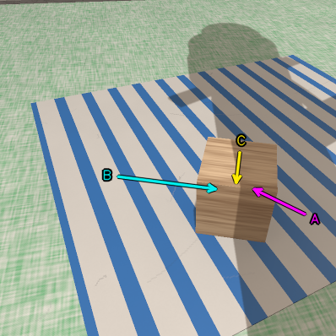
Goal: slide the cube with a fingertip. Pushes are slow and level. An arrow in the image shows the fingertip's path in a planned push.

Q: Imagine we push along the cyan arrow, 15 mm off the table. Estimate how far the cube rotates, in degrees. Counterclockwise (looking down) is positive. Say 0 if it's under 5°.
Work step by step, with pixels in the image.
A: The push goes from (118, 176) to (215, 188).
In the image, it goes mostly right.
The center of mass is at (236, 188).
The push's line passes through the center of mass.
Pushing right, through the center of mass, slides it with almost no turn.
Answer: 0
